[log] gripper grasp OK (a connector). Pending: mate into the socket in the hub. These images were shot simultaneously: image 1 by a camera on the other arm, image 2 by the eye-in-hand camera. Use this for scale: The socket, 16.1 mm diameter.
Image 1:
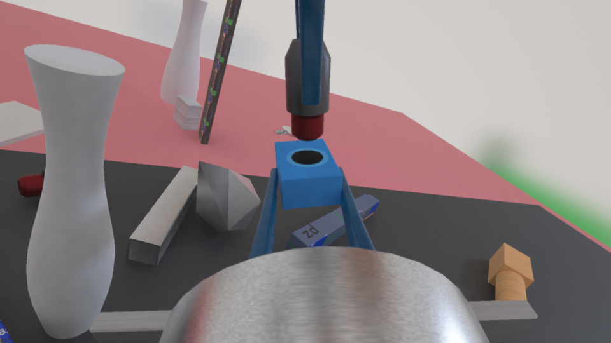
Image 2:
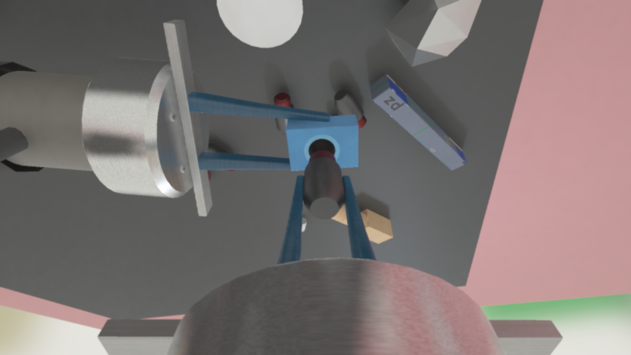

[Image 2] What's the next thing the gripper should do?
It's lined up and straight, so push it straight in.
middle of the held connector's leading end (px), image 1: [307, 136]
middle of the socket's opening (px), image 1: [307, 157]
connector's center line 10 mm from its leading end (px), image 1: [307, 117]
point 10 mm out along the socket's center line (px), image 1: [307, 138]
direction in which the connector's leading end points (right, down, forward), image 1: [0.00, 0.87, 0.50]
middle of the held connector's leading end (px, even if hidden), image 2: [322, 160]
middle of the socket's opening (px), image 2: [321, 150]
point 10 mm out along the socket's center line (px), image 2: [322, 159]
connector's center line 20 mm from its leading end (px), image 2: [323, 179]
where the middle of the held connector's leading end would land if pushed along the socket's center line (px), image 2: [321, 150]
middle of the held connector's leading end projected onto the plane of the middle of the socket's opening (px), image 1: [307, 157]
